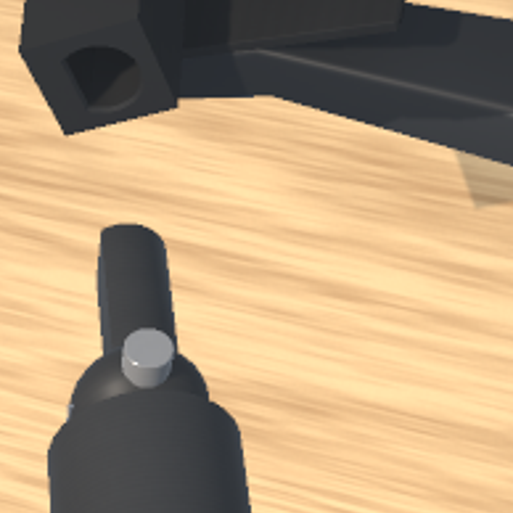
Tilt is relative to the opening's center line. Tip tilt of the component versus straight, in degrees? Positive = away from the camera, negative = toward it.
+5°
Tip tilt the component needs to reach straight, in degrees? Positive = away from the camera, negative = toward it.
-5°
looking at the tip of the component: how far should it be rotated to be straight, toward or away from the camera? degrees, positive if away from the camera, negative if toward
-5°
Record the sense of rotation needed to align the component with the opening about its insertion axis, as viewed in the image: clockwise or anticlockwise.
anticlockwise
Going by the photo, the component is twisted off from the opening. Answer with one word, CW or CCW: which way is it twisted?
CW
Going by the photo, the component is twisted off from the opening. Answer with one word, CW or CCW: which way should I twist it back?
CCW
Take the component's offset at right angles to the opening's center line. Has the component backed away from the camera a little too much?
No
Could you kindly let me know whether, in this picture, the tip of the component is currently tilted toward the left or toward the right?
The tip is tilted toward the left.
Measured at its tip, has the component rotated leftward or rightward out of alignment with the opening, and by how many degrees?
Leftward, 8°
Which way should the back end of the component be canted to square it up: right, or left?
It should be canted left.
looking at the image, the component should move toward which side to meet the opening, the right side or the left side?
the left side
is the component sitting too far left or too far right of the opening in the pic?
too far right
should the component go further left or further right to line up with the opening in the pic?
further left
